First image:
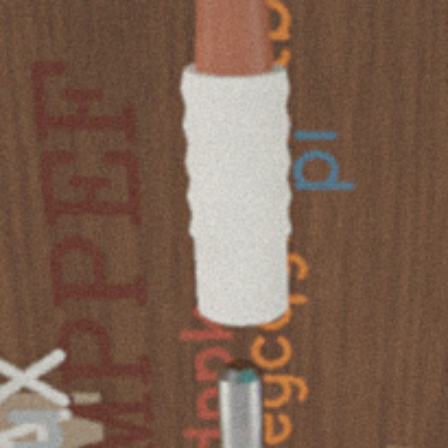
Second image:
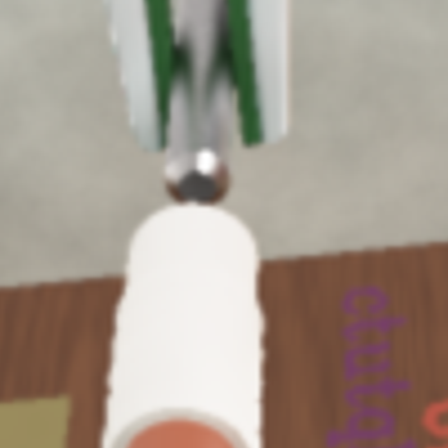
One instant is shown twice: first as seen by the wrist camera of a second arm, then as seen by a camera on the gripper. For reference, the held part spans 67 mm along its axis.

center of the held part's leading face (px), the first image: (243, 307)
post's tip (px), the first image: (239, 365)
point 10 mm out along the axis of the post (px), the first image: (237, 289)
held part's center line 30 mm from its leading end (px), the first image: (234, 55)
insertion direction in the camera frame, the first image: [-0.02, 0.88, 0.48]
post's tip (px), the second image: (197, 187)
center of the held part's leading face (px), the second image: (193, 256)
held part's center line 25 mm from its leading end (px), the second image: (182, 436)
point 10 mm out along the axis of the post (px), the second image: (193, 249)
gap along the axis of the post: 6.3 mm
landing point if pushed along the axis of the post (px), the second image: (195, 217)
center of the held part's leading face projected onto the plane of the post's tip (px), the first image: (245, 354)

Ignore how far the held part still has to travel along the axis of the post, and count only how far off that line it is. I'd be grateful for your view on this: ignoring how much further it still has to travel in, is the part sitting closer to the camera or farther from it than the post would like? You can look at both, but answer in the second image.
farther

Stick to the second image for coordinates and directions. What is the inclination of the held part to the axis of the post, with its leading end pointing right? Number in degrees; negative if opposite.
0

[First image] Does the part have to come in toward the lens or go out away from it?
in

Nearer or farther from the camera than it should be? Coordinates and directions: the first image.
farther
